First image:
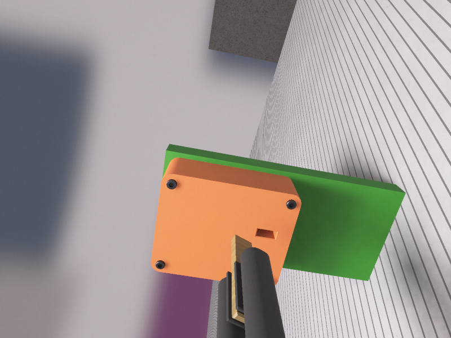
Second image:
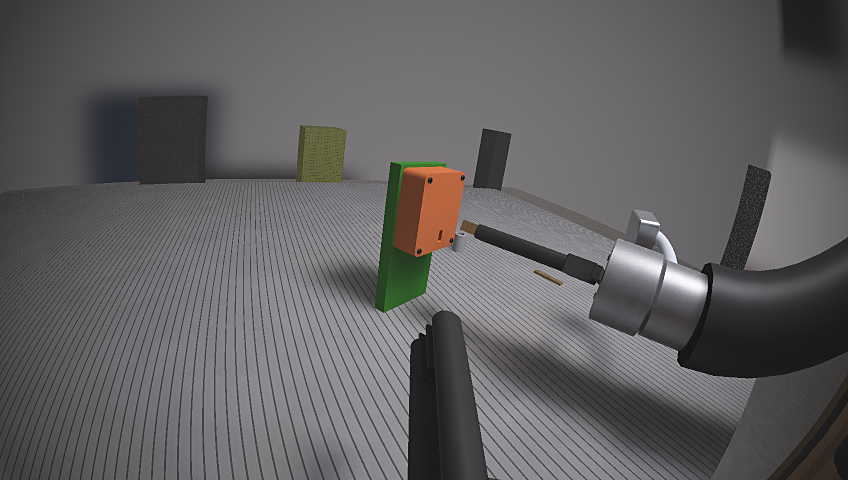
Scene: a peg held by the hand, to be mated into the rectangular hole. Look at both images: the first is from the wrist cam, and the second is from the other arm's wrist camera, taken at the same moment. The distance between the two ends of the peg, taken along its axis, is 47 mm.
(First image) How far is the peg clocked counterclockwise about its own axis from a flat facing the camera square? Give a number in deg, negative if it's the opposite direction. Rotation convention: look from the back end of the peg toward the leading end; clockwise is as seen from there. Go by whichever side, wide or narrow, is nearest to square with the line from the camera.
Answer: -35.6
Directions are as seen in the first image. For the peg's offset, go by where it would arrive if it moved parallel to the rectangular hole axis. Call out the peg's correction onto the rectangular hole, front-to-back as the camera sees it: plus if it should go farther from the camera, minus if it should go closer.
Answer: +10 mm
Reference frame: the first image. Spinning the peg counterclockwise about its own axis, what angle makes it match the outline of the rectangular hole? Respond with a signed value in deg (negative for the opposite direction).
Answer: 21.4
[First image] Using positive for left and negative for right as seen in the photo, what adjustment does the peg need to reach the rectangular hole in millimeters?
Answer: -13 mm
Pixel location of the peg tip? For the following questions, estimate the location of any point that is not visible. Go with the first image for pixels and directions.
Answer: [241, 240]
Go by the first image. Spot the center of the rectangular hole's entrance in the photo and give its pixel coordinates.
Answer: [266, 234]
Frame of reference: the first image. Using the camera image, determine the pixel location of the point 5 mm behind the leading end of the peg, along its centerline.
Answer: [241, 246]
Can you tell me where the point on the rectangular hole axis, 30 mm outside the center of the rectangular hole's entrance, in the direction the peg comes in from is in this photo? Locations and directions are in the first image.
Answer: [273, 269]
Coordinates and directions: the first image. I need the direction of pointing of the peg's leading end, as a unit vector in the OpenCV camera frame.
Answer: [0.00, -0.42, 0.91]
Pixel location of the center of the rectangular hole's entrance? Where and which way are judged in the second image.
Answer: [440, 236]
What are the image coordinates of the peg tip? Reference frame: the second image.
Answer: [462, 224]
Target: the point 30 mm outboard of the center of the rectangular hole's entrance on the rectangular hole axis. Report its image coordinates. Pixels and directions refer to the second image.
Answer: [467, 246]
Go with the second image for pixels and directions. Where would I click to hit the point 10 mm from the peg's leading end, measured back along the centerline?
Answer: [471, 228]
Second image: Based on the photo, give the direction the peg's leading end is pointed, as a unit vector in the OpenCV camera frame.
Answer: [-0.73, -0.32, 0.61]
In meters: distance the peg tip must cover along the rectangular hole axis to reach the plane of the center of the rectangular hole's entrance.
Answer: 0.018 m
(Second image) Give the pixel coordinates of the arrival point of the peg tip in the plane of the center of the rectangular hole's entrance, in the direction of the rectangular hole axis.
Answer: [446, 219]
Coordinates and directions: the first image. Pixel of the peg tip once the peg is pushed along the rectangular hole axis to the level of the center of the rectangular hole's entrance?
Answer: [240, 221]
